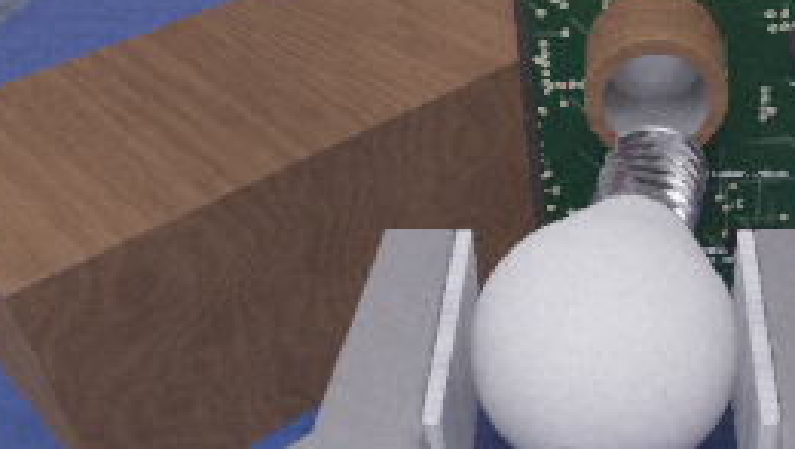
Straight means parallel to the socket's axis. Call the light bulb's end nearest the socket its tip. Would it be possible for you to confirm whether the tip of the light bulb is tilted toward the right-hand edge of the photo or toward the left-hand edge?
It is tilted toward the right-hand edge.

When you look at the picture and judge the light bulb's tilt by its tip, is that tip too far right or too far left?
The tip is too far right.

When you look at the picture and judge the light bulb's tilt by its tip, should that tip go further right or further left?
The tip should go further left.

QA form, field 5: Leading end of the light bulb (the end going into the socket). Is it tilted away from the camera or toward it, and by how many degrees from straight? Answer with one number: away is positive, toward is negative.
-8°
